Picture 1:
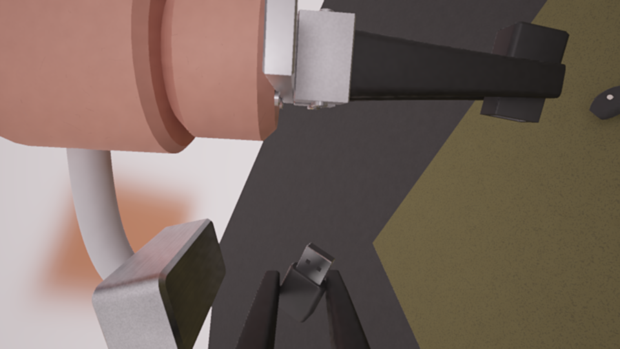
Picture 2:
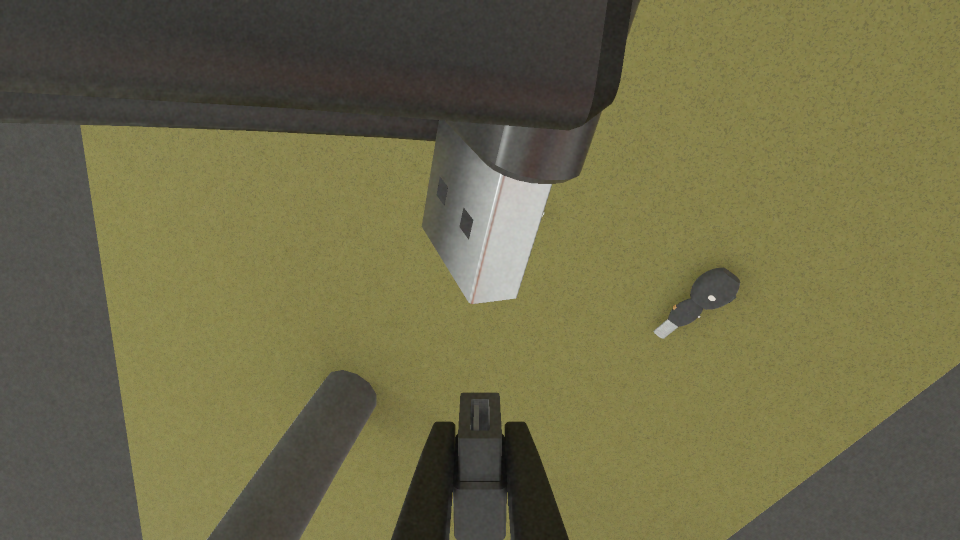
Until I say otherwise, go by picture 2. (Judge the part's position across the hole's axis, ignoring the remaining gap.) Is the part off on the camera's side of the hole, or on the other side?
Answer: the camera's side

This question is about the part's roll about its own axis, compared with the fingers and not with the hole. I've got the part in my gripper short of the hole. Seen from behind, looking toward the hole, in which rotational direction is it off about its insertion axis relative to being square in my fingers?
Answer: Counter-clockwise

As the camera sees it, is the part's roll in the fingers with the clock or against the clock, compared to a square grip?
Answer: against the clock

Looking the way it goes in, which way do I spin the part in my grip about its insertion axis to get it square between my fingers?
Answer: Clockwise

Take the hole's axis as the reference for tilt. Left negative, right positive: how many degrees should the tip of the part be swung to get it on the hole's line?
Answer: 12°

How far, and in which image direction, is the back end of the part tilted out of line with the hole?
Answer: 12° to the right

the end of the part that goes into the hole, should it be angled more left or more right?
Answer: right

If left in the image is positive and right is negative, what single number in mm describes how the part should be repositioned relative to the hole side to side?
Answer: -1.8 mm

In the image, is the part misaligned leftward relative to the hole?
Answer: Yes

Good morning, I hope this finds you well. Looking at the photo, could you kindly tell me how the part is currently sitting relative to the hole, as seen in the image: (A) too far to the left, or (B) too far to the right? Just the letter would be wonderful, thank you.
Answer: A

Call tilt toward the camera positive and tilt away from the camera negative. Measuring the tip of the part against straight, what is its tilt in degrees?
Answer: -13°

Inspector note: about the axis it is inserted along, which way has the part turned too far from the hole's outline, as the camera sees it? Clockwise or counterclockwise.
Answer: counterclockwise

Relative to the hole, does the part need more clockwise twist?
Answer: Yes.
